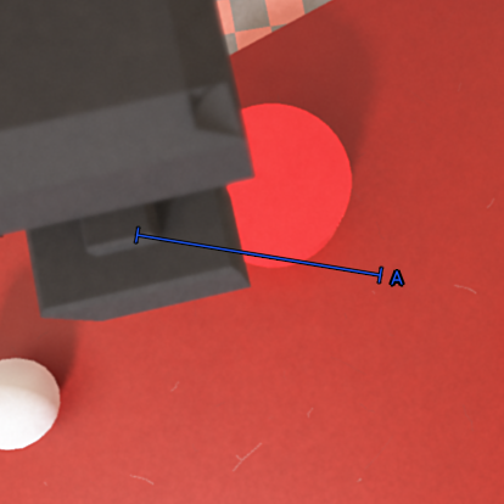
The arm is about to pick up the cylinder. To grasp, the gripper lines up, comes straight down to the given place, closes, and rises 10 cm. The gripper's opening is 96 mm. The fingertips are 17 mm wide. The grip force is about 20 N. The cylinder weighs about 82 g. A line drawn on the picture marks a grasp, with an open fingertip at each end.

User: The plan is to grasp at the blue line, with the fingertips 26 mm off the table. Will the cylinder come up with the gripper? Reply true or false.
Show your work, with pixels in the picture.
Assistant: Open fingertips: (137, 235) and (380, 275)
Way in: clear.
The fingers overlap it by 5 mm from their tips.
They meet a corner or a slope.
That's too steep for friction to hold.
Answer: false
